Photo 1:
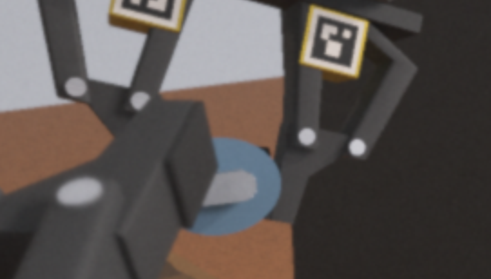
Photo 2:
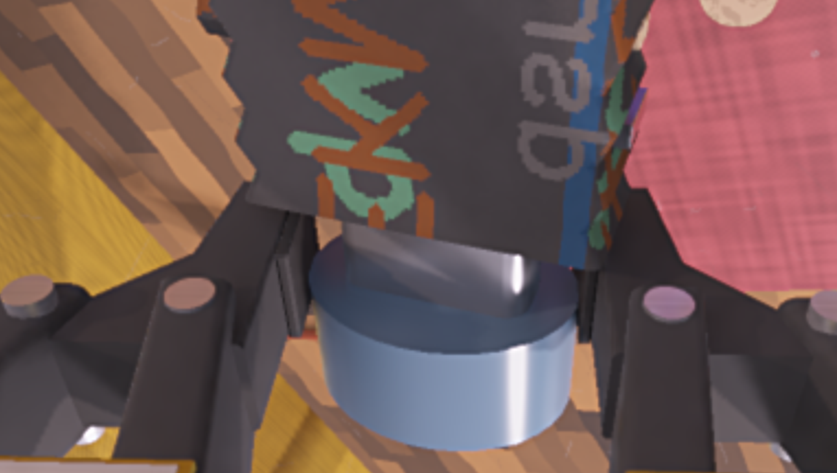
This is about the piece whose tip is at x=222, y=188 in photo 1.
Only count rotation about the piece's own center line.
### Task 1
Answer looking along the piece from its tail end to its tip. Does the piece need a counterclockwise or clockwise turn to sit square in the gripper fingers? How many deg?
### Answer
Counterclockwise, 17°
